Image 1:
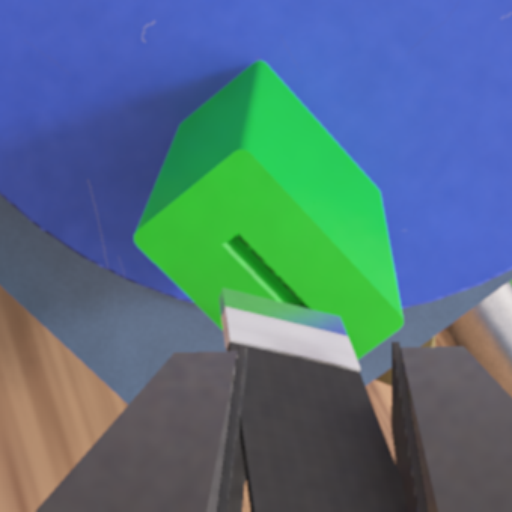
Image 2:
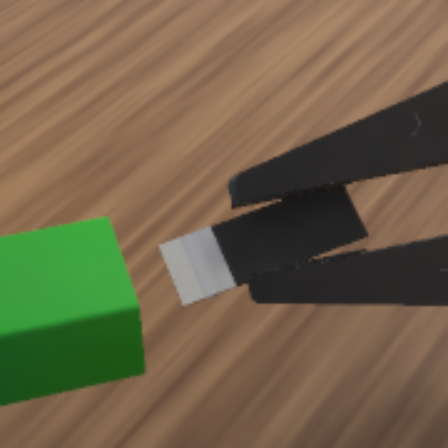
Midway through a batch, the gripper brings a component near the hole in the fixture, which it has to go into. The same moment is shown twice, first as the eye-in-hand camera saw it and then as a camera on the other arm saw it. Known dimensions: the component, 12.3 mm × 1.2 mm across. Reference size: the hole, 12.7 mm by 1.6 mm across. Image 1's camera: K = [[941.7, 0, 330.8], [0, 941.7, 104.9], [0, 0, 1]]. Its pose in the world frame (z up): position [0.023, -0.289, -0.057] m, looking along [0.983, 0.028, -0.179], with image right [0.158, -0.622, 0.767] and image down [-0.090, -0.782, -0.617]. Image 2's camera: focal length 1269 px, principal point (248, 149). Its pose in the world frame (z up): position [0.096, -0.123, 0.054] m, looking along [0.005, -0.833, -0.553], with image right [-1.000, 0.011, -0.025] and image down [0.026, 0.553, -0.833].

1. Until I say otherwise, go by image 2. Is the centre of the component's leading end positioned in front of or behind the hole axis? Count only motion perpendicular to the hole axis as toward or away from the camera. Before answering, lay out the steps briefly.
Image 2: tip at (170, 276), hole at (126, 292)
Image 1: tip at (280, 307), hole at (271, 281)
Let g be the gap along the axis, d the offset away from image 2's camera, and s the offset downward in image 2
s ≈ -1.3 mm
In image 2 it looks 8.3 mm out along the axis: 0.99 g - 0.11 d = 8.3
In image 1 it looks 2.5 mm out along the axis: 0.47 g + 0.88 d + 0.09 s = 2.5
Solving: g = 8.2 mm, d = -1.4 mm
So: In front
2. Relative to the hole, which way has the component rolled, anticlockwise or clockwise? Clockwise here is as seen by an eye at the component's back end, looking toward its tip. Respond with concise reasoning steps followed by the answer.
Across its tip, its midline runs from (158, 246) to (183, 307)
Matched to the hole, that would run from (160, 256) to (181, 297)
So it's rolled about 30° anticlockwise
So: Anticlockwise
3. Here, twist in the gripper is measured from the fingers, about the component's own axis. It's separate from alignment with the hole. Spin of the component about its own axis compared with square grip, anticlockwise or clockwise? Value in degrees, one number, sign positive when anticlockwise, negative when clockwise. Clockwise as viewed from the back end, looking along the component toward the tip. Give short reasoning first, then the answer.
Across its tip, its midline runs from (158, 246) to (183, 307)
Square in the fingers, that would run from (158, 243) to (182, 309)
So it's rolled about 21° clockwise
So: -21
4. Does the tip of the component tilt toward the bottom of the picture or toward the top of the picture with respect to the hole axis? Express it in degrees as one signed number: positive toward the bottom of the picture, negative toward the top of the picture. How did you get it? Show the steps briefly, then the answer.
Tip at (170, 276)
30 mm back along its center line: (324, 218)
If it were straight, that would be at (329, 243)
The difference has a component of 25.8 px toward the top of the picture
At about 5.48 px/mm, that's 25.8 / 5.48 = 4.7 mm
Its back end leans asin(4.7 / 30) = 9° that way, so its tip points toward the bottom of the picture
So: 9
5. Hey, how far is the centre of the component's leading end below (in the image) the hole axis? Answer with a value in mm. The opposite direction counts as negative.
-1.3
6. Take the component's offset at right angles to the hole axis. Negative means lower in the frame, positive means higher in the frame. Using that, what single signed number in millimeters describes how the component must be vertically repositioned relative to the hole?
-1.3 mm
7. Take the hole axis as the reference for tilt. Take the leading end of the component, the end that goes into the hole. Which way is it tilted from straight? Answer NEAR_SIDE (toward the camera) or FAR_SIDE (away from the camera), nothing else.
FAR_SIDE
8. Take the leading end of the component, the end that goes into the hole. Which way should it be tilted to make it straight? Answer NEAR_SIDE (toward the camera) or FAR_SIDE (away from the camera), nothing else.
NEAR_SIDE
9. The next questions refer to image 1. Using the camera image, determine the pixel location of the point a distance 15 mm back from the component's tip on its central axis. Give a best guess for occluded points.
(302, 391)
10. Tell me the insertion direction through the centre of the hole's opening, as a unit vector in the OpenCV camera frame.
[-0.02, -0.30, 0.95]
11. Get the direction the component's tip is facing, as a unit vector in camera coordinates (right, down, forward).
[-0.18, -0.26, 0.95]
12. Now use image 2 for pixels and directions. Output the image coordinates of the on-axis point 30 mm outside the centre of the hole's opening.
(287, 259)
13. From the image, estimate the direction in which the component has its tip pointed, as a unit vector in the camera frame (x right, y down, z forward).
[-0.92, 0.33, -0.20]
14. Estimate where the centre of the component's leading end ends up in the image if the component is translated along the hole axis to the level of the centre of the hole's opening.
(125, 285)
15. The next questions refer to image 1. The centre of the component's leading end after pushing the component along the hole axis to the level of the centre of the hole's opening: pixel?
(282, 268)
